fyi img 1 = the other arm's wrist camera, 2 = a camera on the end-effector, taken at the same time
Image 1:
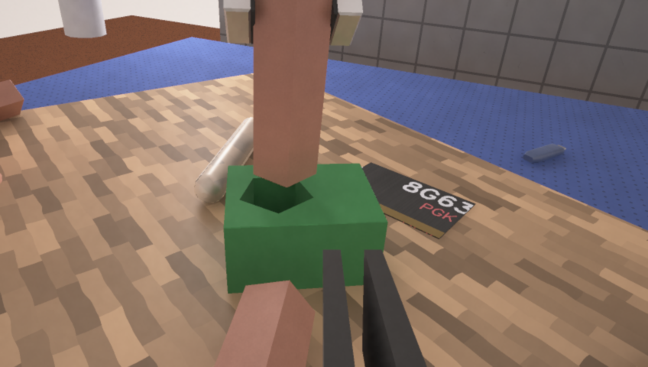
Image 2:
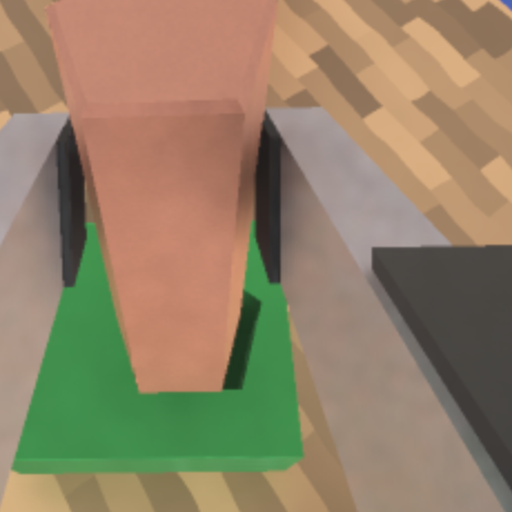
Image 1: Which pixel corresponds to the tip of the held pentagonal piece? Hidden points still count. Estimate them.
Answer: [284, 170]
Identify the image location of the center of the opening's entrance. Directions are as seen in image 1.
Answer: [276, 192]
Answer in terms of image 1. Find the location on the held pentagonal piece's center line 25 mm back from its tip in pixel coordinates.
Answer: [286, 126]
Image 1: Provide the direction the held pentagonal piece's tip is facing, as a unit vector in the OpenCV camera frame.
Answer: [-0.09, 0.81, 0.58]
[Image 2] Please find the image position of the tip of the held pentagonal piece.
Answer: [178, 336]
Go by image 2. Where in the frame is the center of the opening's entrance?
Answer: [194, 325]
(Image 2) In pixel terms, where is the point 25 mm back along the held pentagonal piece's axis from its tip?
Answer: [176, 297]
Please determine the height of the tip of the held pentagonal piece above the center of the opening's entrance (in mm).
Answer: 10.1
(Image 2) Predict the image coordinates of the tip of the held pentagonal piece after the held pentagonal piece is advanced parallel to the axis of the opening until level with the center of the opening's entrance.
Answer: [178, 345]
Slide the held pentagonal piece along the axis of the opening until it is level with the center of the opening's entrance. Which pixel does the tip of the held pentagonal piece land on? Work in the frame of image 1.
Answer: [284, 187]
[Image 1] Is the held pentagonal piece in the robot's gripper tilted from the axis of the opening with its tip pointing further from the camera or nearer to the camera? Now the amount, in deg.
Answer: 6 deg further
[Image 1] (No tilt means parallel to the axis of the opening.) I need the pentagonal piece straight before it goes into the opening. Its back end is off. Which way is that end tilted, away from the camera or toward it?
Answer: Toward the camera.
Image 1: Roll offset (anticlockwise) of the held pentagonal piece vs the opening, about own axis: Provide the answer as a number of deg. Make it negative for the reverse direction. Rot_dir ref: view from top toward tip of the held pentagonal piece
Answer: 0
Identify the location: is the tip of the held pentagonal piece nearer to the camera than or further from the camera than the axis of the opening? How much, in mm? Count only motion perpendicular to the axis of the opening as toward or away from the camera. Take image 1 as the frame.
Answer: 5.2 mm further
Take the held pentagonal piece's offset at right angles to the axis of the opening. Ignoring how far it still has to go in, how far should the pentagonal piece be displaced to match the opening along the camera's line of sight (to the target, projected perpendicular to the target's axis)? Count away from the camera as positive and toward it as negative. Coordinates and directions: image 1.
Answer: -5.2 mm
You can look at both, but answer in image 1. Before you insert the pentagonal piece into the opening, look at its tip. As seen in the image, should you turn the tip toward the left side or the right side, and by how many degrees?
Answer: The right side, 2 degrees
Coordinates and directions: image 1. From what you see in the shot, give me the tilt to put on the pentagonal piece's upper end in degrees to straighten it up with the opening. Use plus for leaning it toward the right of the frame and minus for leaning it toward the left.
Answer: -2°
